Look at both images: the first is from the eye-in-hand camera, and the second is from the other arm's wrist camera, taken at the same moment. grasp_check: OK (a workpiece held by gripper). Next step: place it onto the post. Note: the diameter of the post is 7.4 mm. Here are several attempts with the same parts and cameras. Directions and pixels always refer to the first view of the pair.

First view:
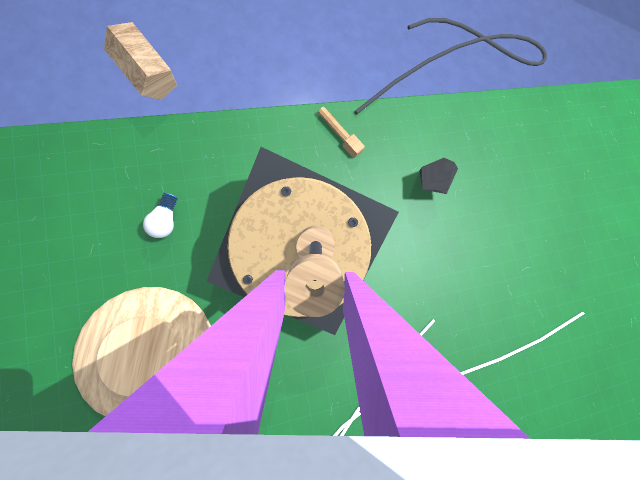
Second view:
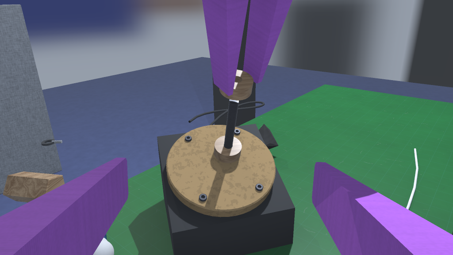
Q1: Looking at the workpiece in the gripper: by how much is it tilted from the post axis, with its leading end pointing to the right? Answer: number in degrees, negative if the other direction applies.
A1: 0
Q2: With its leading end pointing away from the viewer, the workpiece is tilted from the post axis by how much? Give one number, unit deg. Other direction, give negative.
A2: 0
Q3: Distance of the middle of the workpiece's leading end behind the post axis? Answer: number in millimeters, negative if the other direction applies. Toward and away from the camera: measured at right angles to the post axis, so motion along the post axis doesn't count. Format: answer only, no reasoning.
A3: 0.0
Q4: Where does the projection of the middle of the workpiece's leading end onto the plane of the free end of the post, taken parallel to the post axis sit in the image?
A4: (315,273)

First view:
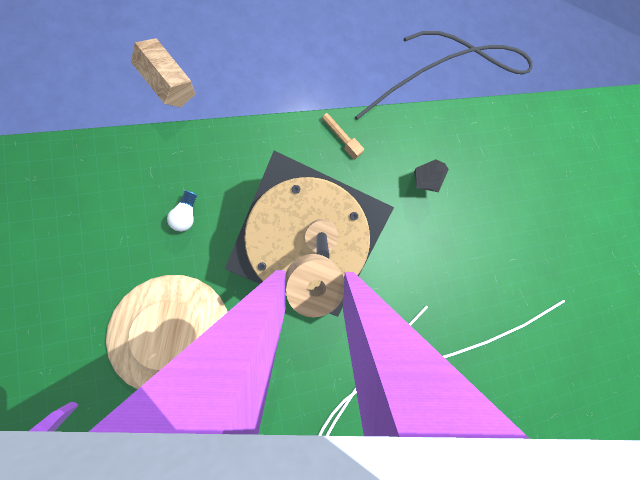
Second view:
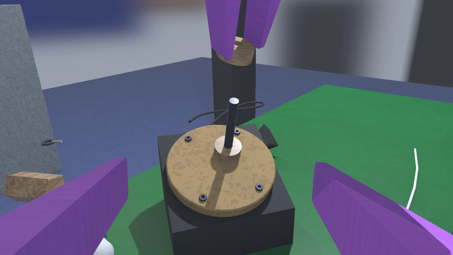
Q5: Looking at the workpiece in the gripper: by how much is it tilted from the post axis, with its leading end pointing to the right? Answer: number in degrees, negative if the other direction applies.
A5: -11
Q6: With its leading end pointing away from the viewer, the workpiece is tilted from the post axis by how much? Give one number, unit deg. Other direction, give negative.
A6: 1
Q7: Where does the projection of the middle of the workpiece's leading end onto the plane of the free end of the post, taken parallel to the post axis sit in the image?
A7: (313,256)

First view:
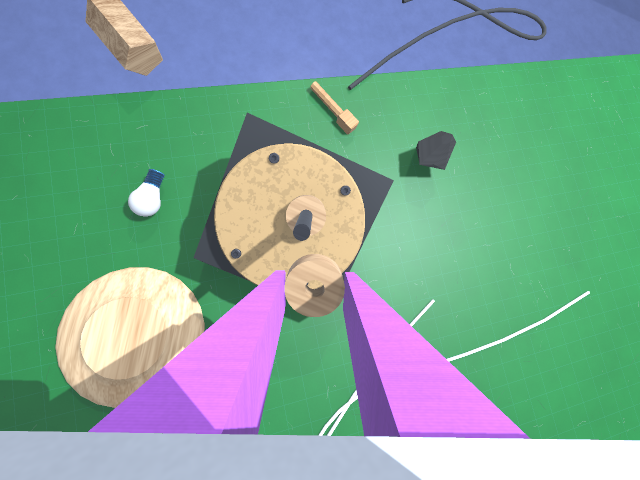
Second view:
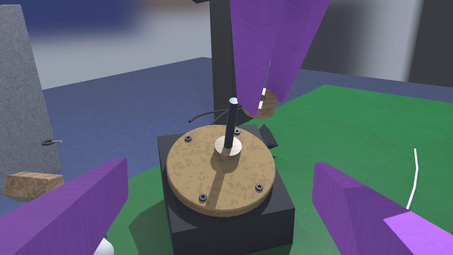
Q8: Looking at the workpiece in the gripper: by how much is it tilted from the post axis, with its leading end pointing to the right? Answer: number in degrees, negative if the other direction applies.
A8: 0
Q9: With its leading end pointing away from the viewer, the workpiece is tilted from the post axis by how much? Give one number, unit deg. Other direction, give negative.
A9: 0
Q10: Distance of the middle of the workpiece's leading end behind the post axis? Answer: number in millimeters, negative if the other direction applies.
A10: 19.4
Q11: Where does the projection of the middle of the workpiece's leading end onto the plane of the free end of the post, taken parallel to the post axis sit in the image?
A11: (314,277)

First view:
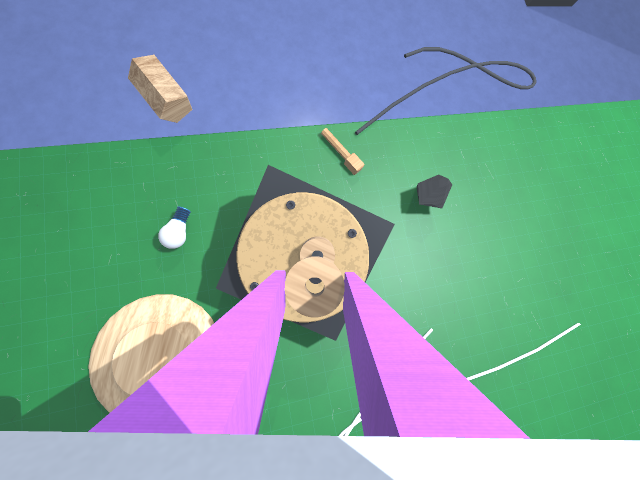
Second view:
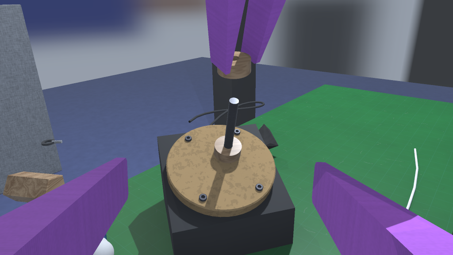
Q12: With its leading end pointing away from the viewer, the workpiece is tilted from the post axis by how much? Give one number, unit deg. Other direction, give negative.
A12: 11
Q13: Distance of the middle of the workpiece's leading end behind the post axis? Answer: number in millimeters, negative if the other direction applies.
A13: -3.9
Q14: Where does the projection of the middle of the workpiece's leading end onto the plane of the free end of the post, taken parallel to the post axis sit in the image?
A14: (316,269)

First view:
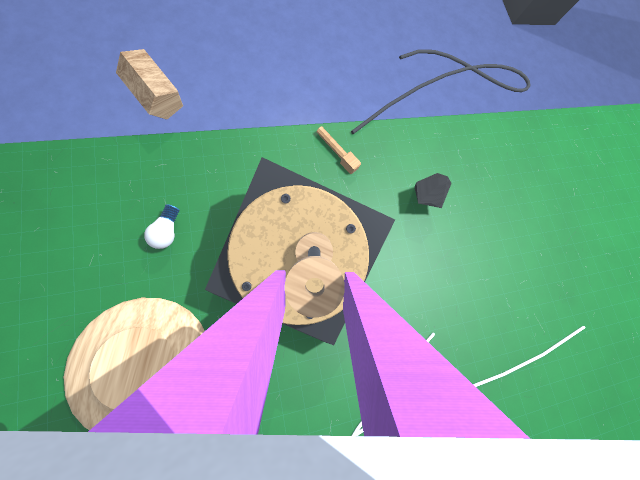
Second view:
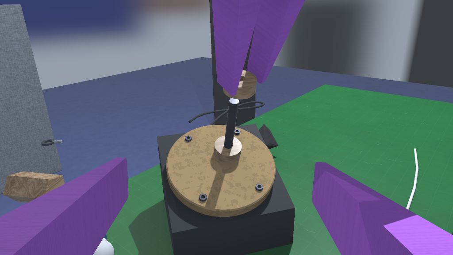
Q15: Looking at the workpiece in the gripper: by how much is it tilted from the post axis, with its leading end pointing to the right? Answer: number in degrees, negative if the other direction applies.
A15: 0
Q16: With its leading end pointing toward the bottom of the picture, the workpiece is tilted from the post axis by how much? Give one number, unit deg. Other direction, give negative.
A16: 6
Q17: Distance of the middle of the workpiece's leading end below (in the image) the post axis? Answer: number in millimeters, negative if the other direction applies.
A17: 3.4
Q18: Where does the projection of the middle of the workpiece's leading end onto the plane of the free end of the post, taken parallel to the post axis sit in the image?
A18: (314,276)
